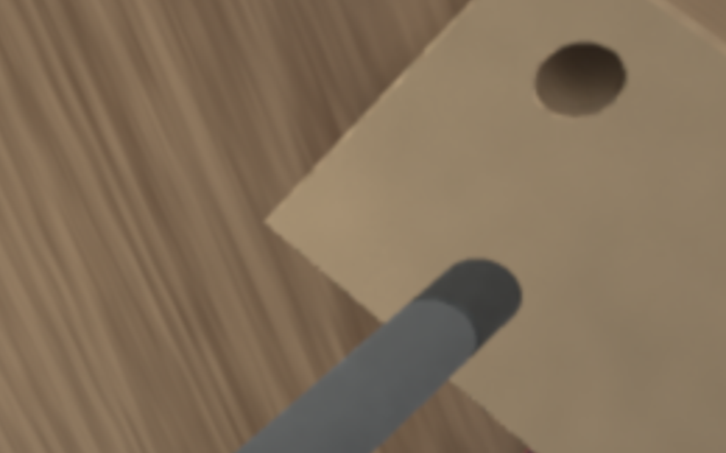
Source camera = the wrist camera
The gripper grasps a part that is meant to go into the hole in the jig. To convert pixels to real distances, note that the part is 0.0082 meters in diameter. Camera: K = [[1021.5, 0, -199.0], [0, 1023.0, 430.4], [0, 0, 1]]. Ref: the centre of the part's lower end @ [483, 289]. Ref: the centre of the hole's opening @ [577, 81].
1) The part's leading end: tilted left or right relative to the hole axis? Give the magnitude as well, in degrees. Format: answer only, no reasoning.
5° right
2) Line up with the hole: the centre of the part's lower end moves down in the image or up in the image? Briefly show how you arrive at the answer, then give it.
Leading end at [483, 289], hole at [577, 81]
Gap along the axis ≈ 32.5 mm
Pushed straight in, it lands at [584, 166]
Its miss has a component of 79.4 px down in the image
Scale that way ≈ 8.65 px/mm
Offset = 79.4 / 8.65 = 9.2 mm
=> Up
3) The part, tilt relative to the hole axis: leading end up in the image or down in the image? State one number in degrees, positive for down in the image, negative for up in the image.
+1
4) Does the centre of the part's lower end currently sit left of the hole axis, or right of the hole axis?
Right
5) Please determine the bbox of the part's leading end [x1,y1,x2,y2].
[453, 263, 515, 315]
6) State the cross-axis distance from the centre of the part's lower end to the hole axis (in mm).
10.8
